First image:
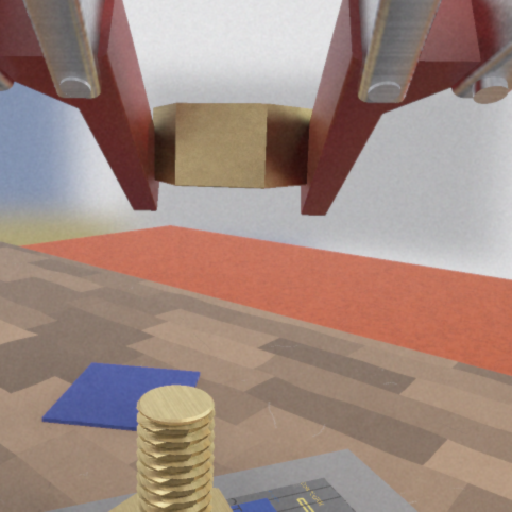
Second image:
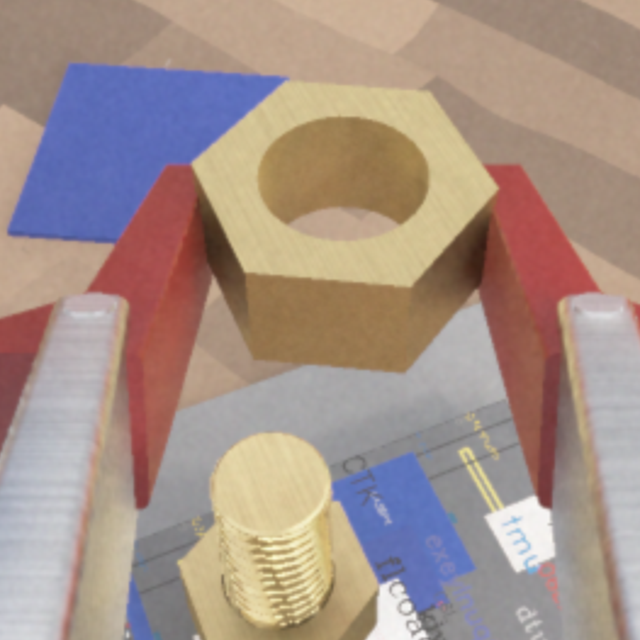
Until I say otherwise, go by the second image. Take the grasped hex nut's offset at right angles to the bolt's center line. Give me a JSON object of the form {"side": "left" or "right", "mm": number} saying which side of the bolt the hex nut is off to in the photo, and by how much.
{"side": "right", "mm": 11.8}
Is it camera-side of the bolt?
Yes.
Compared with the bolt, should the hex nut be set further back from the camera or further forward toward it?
Further back
